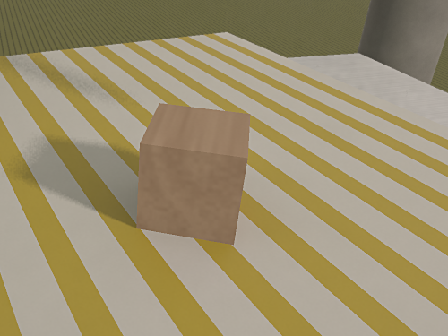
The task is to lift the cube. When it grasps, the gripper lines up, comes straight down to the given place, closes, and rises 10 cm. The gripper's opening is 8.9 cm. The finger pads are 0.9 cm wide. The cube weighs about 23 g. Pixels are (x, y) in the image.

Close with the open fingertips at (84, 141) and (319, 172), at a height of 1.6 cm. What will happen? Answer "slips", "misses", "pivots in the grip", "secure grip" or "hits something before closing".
secure grip
